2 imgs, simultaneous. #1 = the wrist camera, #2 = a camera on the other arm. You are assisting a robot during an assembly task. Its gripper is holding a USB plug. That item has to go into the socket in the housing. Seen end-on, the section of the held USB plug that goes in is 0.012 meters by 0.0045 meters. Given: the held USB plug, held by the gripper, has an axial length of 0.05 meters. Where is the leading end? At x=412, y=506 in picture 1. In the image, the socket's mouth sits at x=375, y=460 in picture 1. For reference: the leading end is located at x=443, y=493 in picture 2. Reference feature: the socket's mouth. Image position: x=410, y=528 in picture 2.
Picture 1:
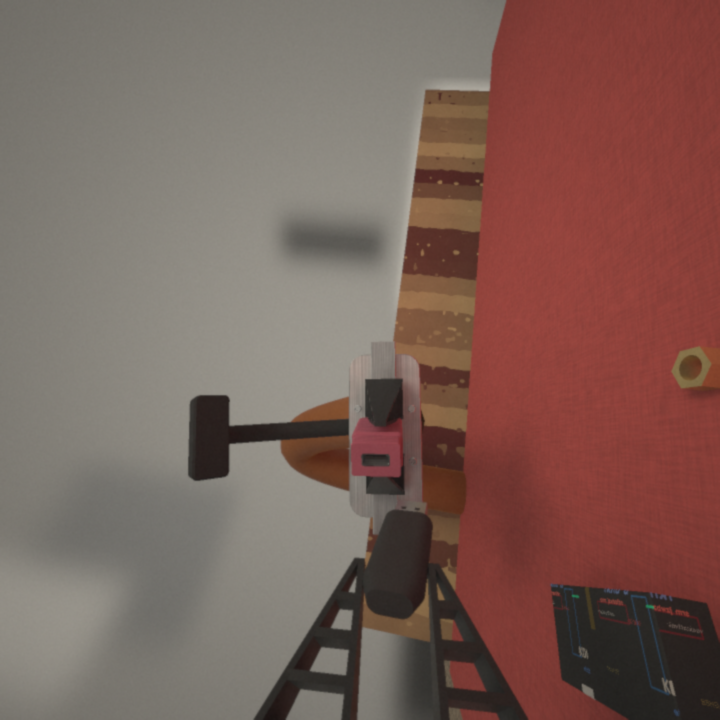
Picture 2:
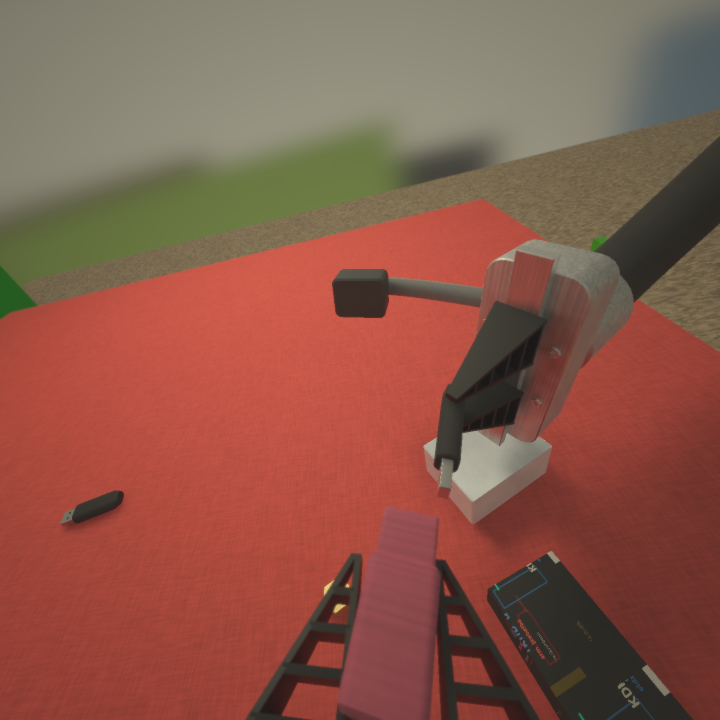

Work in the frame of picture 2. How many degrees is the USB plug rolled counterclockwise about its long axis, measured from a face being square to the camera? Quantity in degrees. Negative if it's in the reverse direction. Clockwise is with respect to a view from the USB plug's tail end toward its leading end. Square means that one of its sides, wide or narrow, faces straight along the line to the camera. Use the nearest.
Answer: 4
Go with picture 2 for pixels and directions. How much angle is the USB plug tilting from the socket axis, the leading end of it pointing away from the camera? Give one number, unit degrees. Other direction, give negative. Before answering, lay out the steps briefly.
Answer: Leading end at x=443, y=493
30 mm back along its center line: x=450, y=426
If it were straight, that would be at x=448, y=432
The difference has a component of 6.9 px toward the camera
At about 1.38 px/mm, that's 6.9 / 1.38 = 5.0 mm
Its tail end leans asin(5.0 / 30) = 10° that way, so its leading end points away from the camera
=> 10
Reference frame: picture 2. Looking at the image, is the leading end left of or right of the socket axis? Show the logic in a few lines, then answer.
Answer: Leading end at x=443, y=493, socket at x=410, y=528
Gap along the axis ≈ 23.2 mm
Pushed straight in, it lands at x=438, y=556
Its miss has a component of 30.9 px right
Scale that way ≈ 3.12 px/mm
Offset = 30.9 / 3.12 = 9.9 mm
=> Right
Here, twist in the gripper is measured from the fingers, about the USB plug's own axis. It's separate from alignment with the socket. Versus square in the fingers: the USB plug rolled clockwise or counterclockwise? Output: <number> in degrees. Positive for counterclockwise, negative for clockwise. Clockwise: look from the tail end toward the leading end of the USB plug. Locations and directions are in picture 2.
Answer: 3
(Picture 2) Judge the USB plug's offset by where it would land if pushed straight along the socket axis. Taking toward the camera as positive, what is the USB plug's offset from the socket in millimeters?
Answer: -16.6 mm
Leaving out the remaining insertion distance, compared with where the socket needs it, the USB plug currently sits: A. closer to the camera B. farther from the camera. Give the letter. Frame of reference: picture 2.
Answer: B
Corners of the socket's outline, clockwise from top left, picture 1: x=362, y=454, x=388, y=455, x=388, y=465, x=362, y=465
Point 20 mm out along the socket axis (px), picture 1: x=372, y=478
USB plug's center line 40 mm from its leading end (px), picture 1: x=395, y=577
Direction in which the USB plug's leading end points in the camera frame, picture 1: [0.28, -0.09, 0.96]
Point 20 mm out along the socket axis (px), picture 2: x=418, y=473
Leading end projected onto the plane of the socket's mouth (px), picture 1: x=410, y=481
